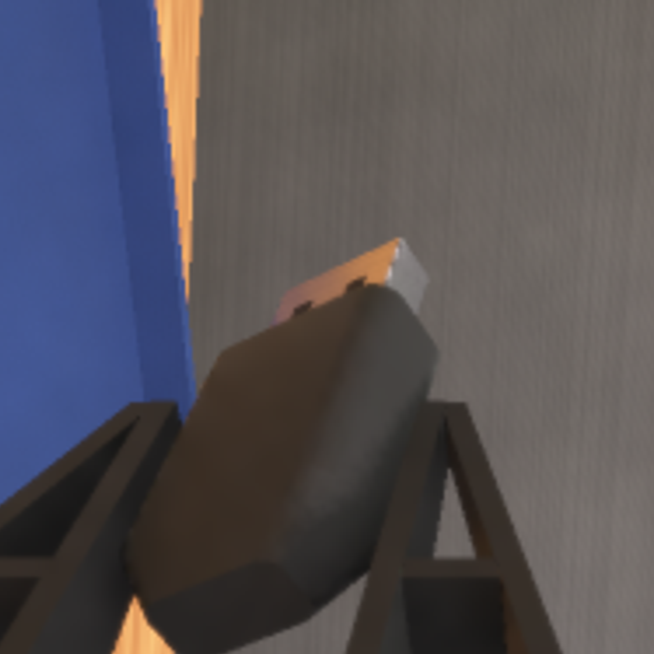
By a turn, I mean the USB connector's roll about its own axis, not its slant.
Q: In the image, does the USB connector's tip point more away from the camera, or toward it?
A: Away

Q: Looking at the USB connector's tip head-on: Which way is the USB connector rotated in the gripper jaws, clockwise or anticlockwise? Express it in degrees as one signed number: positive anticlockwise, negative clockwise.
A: -26.9
